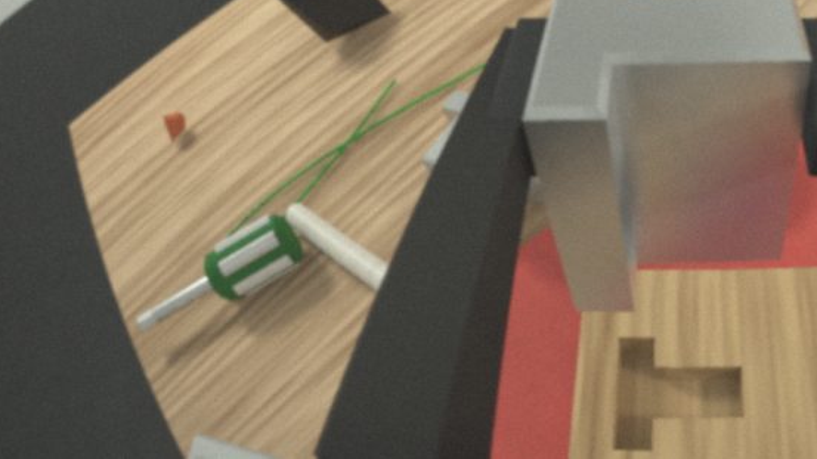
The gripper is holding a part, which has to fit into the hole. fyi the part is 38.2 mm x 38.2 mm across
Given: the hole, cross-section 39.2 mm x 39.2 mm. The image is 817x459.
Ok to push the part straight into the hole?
No. Move the part 1 mm left and 1 mm away from the camera. Then push it straight in.

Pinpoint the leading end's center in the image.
(680, 231)

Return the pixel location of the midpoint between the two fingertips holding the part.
(675, 44)

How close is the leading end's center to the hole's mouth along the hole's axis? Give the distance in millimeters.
88 mm

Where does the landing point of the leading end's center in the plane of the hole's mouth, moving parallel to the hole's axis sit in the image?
(681, 396)

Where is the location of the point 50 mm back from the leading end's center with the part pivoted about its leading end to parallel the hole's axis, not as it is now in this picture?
(680, 27)

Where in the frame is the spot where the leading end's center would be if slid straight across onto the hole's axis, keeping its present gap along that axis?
(677, 226)
